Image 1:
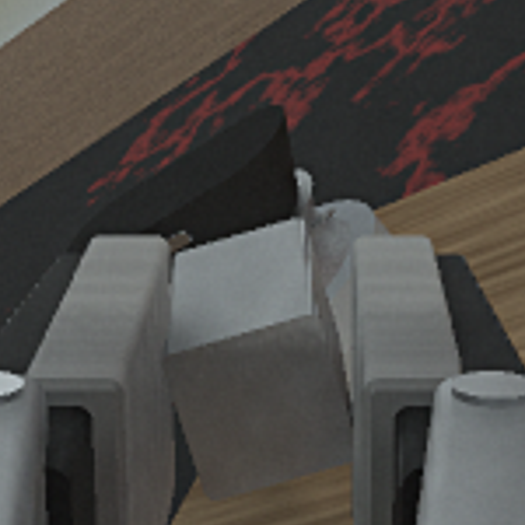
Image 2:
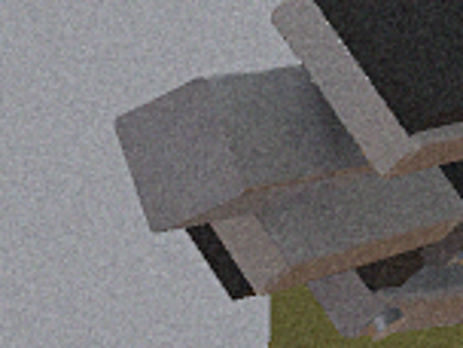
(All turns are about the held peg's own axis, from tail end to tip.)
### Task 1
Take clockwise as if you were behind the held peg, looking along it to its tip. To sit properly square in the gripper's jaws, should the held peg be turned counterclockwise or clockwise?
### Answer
Clockwise

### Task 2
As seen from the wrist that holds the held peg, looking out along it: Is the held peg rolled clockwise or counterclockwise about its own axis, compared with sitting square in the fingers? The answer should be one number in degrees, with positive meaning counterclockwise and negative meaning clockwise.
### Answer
16
